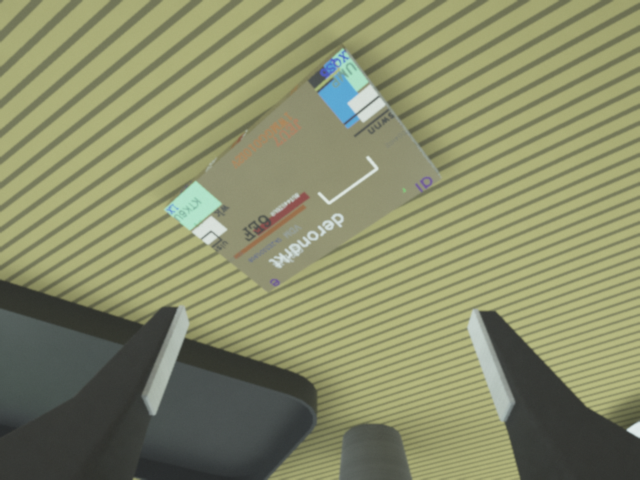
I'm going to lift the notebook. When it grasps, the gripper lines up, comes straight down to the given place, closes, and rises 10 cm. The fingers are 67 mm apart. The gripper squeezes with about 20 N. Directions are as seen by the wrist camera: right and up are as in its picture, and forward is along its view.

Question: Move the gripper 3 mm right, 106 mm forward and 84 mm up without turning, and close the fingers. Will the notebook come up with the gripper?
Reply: No.
